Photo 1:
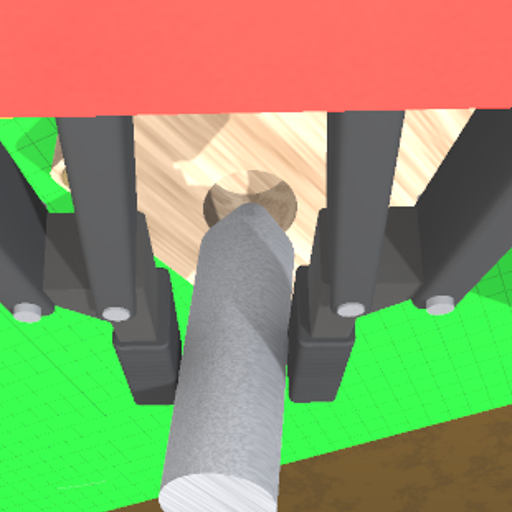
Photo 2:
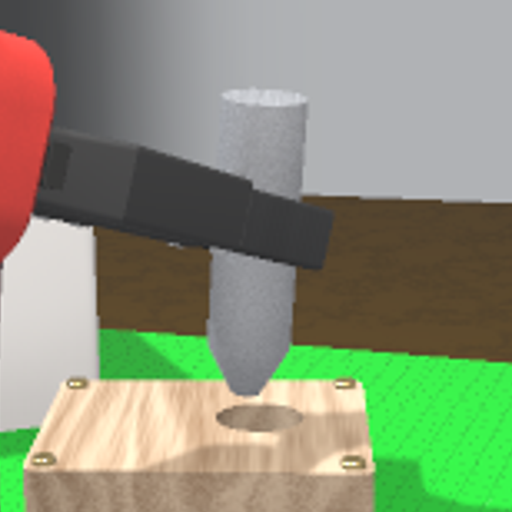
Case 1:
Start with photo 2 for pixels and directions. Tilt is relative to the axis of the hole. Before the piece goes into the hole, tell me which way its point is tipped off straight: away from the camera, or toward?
Away
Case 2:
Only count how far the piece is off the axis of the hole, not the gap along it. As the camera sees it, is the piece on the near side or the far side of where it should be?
the near side
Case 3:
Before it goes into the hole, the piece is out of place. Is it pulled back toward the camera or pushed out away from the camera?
Pulled back
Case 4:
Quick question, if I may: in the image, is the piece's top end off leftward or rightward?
It is off 5° rightward.
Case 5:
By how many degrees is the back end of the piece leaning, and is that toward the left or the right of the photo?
5°, toward the right.
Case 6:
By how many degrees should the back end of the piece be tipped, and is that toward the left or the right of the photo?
5°, toward the left.
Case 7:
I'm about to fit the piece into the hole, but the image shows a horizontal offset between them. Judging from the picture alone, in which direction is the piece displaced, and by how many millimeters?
Left, 4.0 mm.
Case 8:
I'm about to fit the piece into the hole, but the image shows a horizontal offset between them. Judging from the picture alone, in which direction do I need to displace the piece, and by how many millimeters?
Right, 4.0 mm.
